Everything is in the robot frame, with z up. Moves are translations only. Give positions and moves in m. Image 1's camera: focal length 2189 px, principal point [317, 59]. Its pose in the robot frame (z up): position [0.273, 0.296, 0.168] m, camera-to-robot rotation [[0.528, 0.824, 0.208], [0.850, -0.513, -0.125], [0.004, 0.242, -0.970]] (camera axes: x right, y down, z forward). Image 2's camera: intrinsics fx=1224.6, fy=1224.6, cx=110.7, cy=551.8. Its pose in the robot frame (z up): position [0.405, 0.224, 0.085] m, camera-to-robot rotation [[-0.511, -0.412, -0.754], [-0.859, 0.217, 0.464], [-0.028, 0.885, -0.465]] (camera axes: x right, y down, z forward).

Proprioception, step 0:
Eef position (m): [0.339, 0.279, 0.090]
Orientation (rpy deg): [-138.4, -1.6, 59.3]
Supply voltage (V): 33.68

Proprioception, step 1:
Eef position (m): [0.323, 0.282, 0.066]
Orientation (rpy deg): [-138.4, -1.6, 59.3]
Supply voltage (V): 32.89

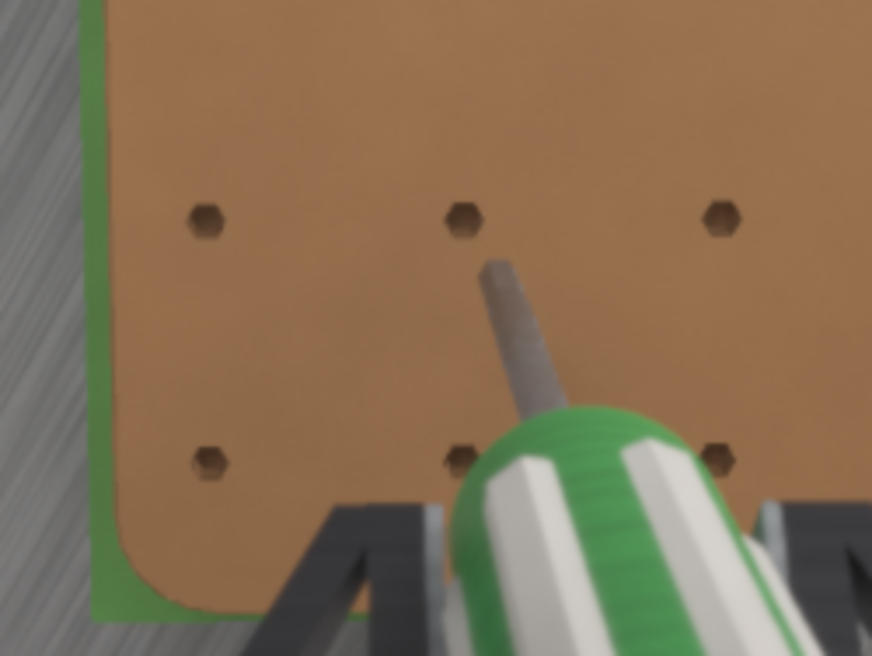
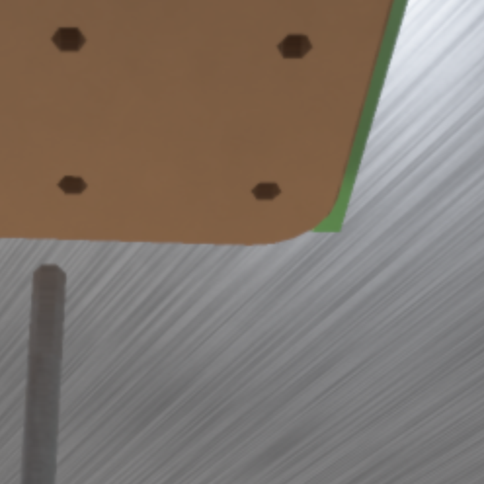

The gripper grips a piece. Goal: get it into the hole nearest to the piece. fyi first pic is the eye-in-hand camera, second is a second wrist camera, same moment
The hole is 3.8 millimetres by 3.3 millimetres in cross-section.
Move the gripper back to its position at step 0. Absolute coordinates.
[0.339, 0.279, 0.090]
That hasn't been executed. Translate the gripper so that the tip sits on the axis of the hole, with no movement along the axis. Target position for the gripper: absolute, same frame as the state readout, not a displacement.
[0.324, 0.280, 0.066]
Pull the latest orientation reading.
[-138.4, -1.6, 59.3]
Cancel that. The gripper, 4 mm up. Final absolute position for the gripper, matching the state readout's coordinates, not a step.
[0.323, 0.282, 0.070]
